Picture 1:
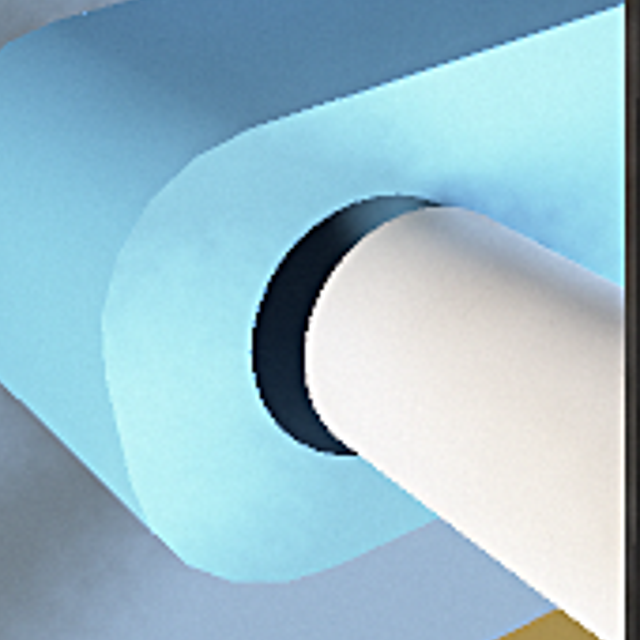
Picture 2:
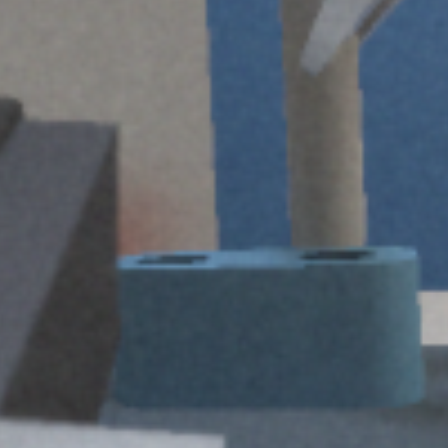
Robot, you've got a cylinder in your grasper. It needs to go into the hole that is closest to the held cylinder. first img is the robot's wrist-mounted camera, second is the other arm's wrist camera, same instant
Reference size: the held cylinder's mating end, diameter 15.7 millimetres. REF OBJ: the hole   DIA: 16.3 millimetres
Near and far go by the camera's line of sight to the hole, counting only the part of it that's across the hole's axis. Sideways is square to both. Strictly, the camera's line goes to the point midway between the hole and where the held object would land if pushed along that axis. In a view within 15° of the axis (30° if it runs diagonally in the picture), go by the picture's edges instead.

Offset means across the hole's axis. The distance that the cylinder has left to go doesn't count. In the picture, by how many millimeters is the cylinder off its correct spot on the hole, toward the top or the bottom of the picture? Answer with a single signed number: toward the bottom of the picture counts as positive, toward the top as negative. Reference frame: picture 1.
-1.1 mm
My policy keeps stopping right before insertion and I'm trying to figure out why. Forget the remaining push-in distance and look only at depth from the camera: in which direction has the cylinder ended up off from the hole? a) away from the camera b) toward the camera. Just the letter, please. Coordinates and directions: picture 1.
a
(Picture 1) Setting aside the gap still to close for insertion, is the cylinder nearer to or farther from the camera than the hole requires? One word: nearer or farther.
farther
